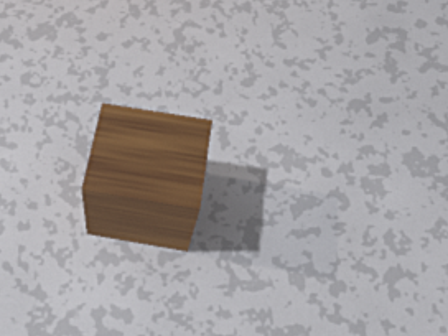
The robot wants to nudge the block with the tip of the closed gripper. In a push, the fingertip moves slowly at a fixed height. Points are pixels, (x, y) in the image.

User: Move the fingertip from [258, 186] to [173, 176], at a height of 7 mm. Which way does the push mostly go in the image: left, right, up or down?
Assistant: left

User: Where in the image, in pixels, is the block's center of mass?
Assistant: [146, 180]

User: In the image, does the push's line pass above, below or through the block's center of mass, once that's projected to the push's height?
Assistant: Above it

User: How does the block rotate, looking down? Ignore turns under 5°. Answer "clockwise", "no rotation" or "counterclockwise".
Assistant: counterclockwise
